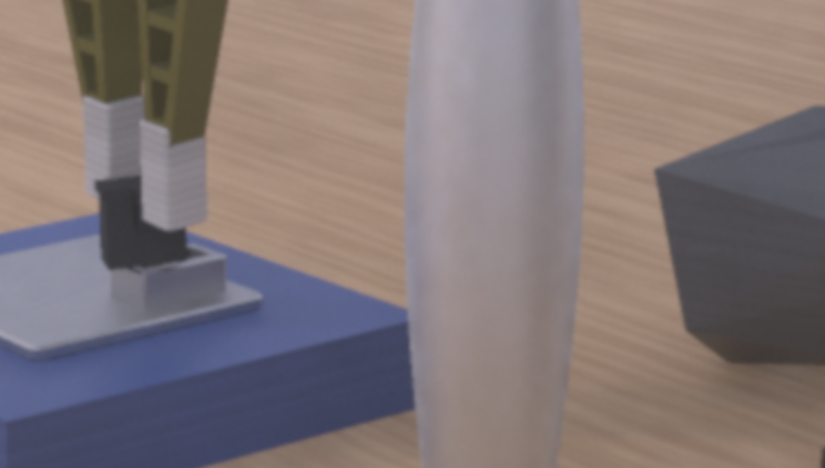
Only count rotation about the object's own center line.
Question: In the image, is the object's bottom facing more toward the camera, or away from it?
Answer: Away

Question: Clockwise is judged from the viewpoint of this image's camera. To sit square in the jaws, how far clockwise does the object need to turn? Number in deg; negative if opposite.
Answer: -23

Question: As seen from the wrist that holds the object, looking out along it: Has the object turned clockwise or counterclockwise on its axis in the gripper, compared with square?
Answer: Clockwise

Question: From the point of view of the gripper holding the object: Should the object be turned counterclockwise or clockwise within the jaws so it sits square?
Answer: Counterclockwise
